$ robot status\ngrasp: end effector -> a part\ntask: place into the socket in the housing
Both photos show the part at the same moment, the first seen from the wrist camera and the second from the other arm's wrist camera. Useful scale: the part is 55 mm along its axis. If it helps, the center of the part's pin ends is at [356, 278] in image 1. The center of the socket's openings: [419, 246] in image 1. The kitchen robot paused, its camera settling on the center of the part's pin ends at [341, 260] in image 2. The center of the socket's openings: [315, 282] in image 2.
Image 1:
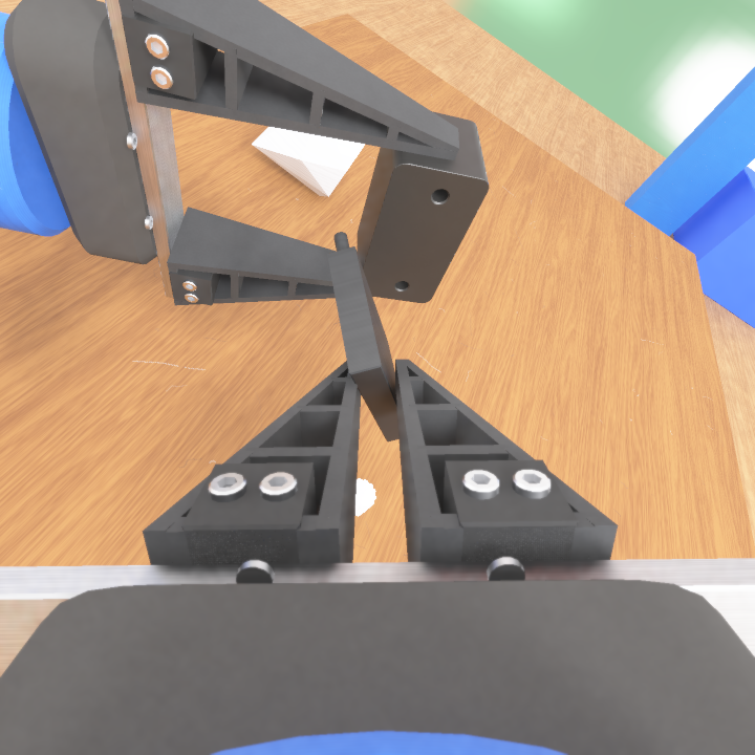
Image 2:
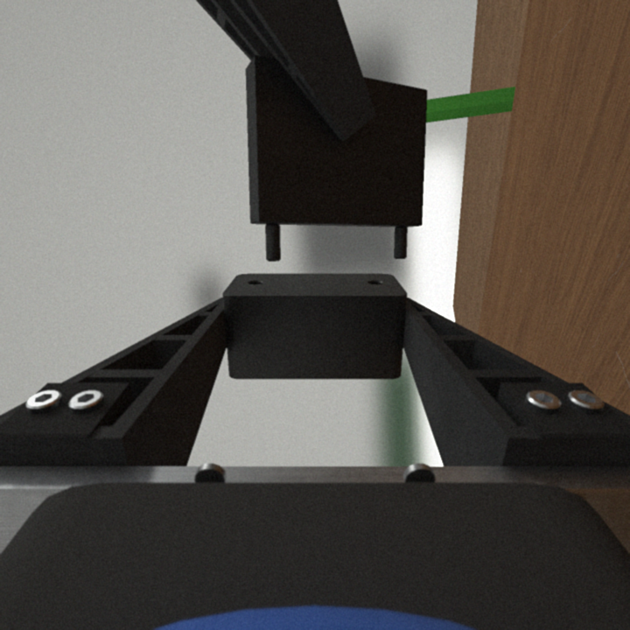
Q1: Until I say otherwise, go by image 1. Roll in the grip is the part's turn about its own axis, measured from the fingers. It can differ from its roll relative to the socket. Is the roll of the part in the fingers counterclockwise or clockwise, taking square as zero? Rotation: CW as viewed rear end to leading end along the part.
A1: counterclockwise
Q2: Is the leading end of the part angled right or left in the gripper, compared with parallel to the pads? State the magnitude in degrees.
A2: left, 10°
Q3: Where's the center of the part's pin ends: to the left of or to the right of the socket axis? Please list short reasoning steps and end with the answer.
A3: Leading end at [356, 278], socket at [419, 246]
Gap along the axis ≈ 13.5 mm
Pushed straight in, it lands at [356, 252]
Its miss has a component of 62.7 px left
Scale that way ≈ 2.58 px/mm
Offset = 62.7 / 2.58 = 24.3 mm
So: left
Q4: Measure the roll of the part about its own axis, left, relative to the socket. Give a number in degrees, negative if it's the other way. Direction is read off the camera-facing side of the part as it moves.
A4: 25
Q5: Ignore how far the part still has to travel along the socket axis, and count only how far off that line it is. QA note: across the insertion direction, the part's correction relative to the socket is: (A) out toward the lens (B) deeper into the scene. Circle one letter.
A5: A
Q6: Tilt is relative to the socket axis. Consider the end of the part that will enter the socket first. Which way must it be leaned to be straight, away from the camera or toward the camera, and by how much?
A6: Away from the camera, 3°
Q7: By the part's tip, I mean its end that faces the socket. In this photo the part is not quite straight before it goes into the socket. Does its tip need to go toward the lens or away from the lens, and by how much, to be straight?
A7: Away from the lens, 3°
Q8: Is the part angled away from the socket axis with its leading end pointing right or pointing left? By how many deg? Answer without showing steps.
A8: left, 10°
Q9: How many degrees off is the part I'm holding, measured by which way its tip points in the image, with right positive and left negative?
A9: -10°
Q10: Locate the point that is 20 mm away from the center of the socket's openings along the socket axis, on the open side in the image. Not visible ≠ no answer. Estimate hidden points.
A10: [422, 286]
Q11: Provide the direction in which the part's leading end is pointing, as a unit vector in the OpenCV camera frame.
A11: [-0.19, -0.87, 0.47]
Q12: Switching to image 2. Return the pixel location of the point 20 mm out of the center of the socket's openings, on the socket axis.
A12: [315, 231]
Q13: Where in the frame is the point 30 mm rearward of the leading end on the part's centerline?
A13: [342, 164]
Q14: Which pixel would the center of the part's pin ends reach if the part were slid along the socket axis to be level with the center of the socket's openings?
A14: [340, 299]
